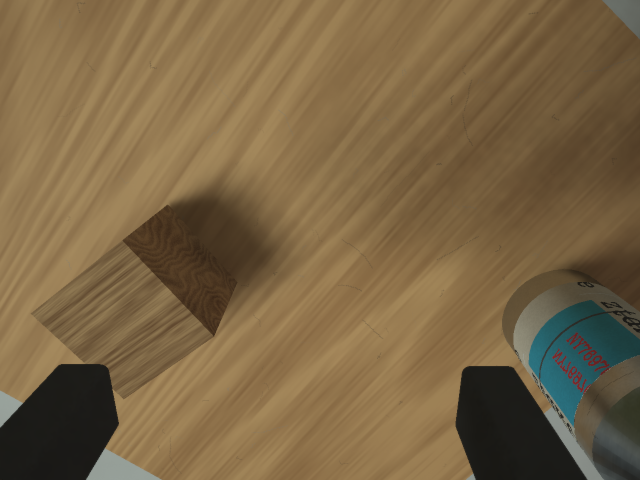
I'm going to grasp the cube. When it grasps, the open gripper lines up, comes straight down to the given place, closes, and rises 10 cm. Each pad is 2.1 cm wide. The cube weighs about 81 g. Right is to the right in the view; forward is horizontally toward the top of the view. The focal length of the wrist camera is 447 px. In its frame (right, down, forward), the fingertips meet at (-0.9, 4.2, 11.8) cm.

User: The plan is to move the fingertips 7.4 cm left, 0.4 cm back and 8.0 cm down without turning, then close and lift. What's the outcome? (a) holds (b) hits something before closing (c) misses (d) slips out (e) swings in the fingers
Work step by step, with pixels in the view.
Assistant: Open fingertips: (27, 282) and (235, 282)
Their height above the table: 3.0 cm
Way in: clear.
The fingers overlap it by 2.1 cm from their tips.
Width at the pads: 6.7 cm
Once gripped, the pads press on it about 15° from head-on.
Weight: about 81 g
Center of mass: (147, 296), 0.9 cm horizontally from the middle of where it's gripped
The pads can hold that.
Answer: a
